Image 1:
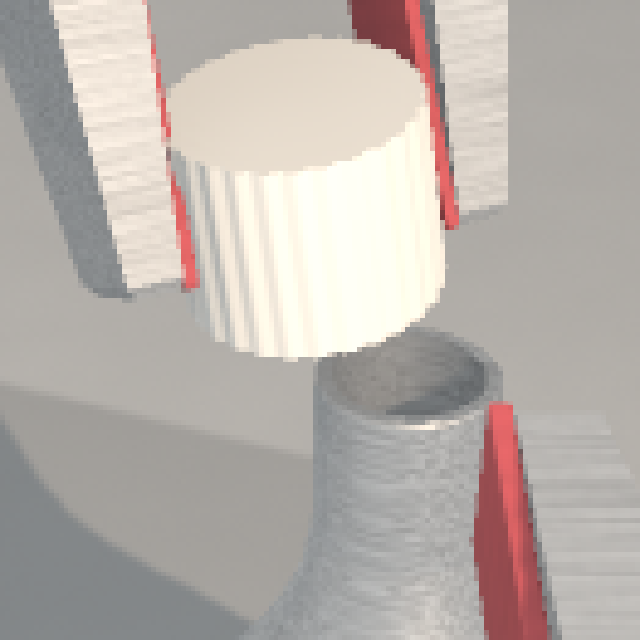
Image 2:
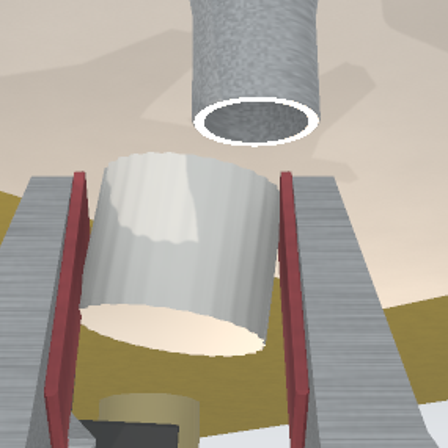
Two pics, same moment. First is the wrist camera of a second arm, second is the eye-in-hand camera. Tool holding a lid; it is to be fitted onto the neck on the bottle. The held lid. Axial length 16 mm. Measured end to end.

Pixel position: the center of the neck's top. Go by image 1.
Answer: (409, 374)
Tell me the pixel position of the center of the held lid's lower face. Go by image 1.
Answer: (315, 281)
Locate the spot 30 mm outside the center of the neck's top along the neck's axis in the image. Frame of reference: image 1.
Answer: (422, 14)
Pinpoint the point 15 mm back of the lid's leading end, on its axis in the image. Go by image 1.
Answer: (291, 108)
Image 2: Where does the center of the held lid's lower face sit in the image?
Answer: (193, 187)
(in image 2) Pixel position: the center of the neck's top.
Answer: (256, 122)
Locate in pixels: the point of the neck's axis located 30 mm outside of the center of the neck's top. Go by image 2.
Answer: (261, 397)
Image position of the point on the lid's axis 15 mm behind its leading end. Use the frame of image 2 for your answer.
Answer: (170, 326)
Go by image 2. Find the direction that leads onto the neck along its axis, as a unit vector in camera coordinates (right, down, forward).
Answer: [-0.01, -0.88, 0.47]
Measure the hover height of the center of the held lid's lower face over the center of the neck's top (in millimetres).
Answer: 8.6 mm
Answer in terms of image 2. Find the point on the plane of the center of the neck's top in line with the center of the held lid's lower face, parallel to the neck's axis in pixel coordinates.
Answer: (194, 114)
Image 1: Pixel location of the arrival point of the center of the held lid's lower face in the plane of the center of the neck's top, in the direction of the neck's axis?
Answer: (313, 379)
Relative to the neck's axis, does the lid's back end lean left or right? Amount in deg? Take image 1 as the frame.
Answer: Left, 7.3°
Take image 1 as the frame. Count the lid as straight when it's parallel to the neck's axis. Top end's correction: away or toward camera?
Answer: away
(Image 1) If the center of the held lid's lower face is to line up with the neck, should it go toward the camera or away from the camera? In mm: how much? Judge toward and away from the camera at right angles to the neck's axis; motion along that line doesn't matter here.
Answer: Away, 1.3 mm
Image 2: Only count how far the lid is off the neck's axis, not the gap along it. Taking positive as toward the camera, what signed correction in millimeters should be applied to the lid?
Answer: -2.5 mm
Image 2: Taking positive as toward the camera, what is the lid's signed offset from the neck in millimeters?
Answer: +2.5 mm
